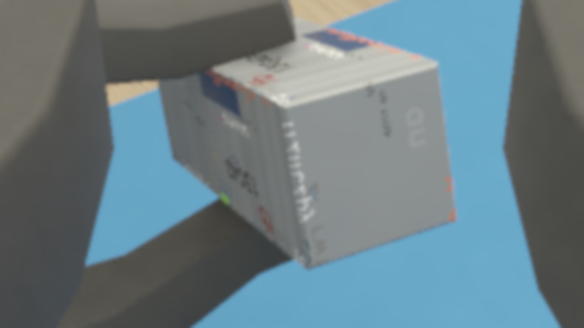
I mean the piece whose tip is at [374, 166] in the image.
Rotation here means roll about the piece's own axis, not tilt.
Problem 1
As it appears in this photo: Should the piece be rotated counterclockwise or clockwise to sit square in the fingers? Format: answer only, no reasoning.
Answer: counterclockwise
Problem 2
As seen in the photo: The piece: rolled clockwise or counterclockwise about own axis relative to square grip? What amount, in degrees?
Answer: clockwise, 11°
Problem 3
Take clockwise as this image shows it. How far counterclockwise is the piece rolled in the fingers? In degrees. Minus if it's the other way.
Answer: -11
